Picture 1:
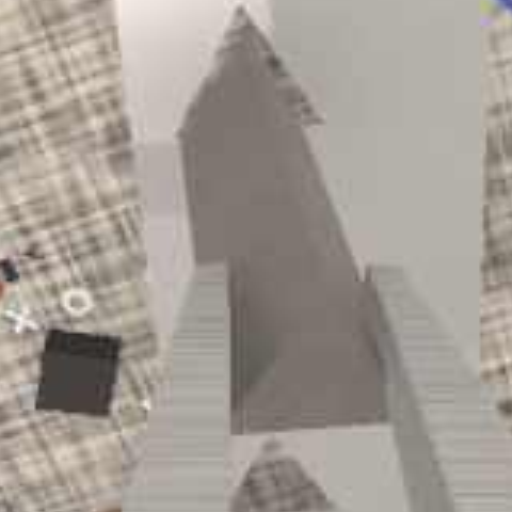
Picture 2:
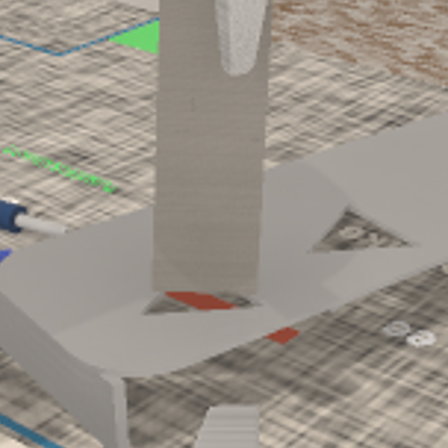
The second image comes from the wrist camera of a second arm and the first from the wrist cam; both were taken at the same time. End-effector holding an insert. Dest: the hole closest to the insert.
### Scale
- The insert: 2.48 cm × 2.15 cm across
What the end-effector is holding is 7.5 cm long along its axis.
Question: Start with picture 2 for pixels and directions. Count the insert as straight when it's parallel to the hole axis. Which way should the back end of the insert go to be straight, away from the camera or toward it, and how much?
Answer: Toward the camera, 7 degrees.
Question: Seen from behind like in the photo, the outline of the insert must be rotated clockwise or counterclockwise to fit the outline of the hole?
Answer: counterclockwise
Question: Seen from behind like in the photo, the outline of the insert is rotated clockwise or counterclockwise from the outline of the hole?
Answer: clockwise
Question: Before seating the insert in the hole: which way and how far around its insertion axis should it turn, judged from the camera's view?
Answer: counterclockwise 5°
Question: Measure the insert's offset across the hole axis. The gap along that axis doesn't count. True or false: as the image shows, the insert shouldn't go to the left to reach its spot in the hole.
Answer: False
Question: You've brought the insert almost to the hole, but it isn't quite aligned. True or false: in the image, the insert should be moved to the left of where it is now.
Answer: True
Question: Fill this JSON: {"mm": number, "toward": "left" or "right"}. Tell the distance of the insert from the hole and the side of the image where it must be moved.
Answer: {"mm": 1.5, "toward": "left"}
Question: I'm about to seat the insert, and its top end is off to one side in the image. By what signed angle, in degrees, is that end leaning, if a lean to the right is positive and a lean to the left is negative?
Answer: 4°
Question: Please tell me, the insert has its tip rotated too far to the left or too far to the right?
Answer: Too far to the left.
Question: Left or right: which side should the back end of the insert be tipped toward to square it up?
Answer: Left
